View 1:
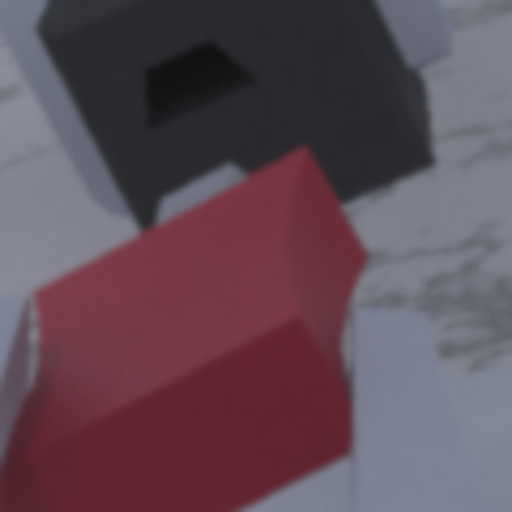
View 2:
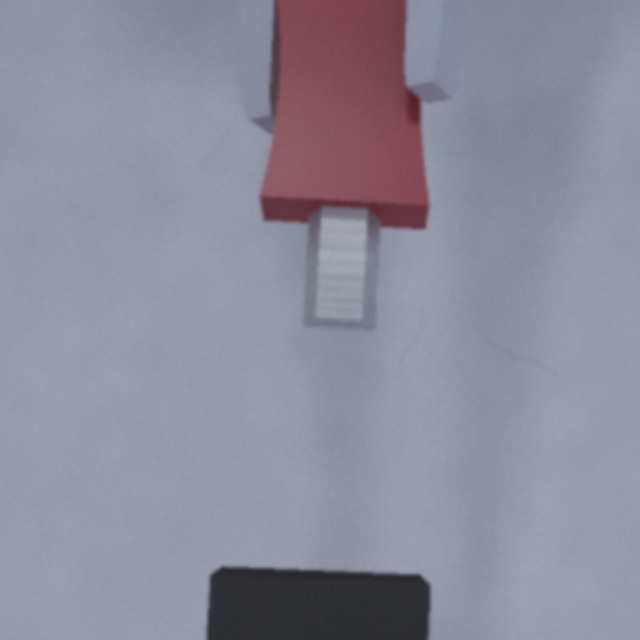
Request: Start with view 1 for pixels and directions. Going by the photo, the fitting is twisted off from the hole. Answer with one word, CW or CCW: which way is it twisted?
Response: CCW
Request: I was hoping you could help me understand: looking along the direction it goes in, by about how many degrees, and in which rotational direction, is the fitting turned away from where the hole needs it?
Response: 4° counterclockwise
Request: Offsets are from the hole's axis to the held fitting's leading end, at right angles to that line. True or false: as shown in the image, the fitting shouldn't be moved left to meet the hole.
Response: False
